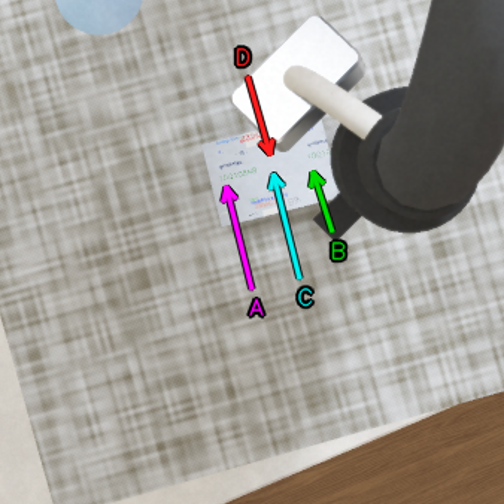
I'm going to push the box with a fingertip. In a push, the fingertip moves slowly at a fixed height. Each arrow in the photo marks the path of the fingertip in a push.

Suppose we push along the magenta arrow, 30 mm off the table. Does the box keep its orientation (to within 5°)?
No

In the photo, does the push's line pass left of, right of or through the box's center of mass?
Left of it

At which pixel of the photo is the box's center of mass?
(272, 171)

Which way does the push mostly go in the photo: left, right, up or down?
up
